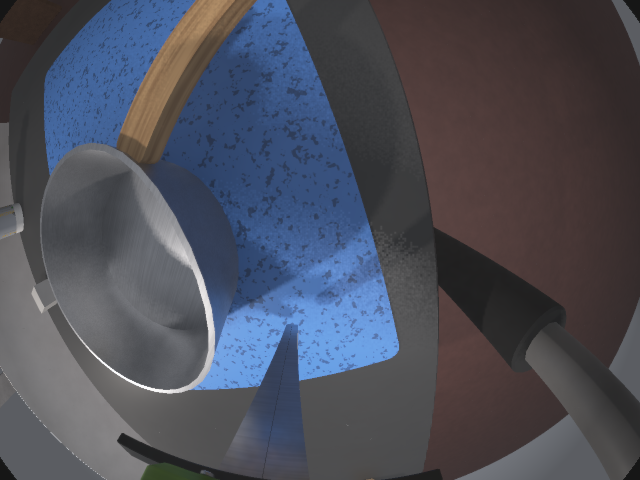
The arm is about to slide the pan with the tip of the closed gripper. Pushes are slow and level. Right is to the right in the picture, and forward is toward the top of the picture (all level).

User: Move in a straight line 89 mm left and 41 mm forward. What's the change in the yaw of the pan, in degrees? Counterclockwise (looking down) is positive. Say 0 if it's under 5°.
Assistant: 0
